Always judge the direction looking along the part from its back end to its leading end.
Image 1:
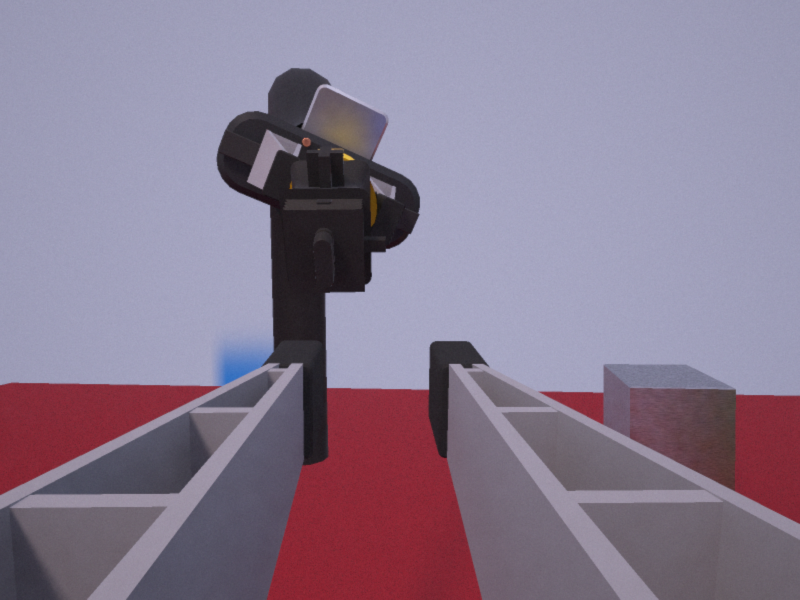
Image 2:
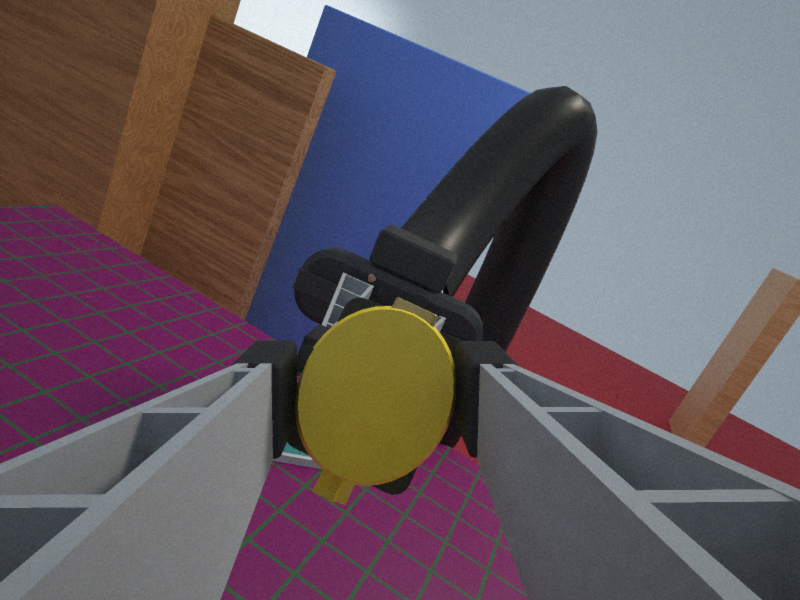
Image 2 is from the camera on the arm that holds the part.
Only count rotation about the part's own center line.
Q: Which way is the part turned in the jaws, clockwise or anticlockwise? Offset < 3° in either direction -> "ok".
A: Clockwise
